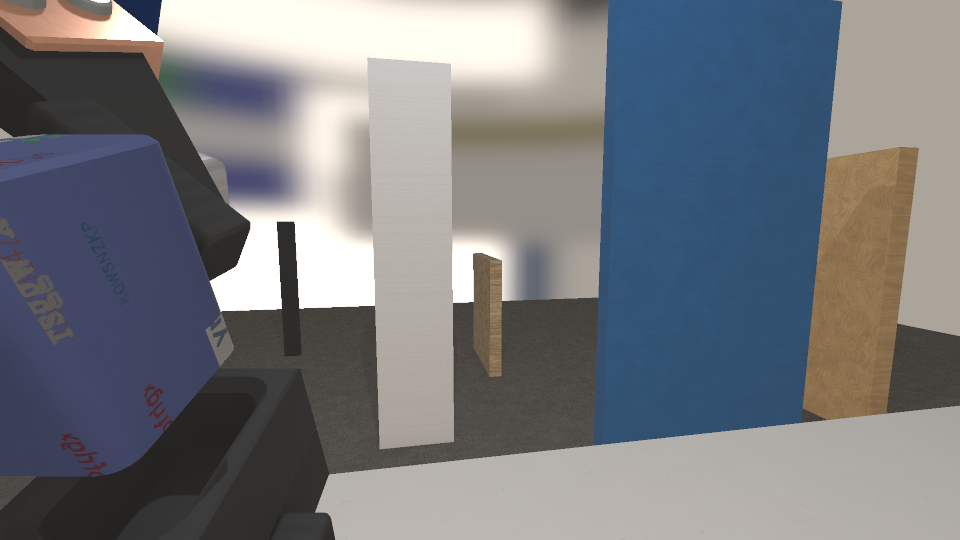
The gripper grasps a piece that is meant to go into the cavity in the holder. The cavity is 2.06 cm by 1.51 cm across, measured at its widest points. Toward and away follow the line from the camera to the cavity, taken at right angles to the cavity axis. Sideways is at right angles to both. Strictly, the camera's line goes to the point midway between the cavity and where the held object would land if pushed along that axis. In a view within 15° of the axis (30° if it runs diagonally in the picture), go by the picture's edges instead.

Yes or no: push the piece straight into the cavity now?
Yes. It's lined up and straight, so guide it straight in.

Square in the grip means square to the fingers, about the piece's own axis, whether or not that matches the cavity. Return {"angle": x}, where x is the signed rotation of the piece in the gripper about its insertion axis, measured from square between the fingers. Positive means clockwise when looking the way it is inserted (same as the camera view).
{"angle": -16.7}

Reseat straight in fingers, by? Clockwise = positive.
+16.7°

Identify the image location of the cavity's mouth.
(159,445)

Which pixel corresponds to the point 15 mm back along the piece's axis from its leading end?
(70,284)

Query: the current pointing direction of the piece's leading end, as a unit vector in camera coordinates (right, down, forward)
[0.00, 0.88, 0.47]

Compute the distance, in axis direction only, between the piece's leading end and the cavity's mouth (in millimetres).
7.7

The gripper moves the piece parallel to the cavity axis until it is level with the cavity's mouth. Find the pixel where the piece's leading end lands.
(160,444)
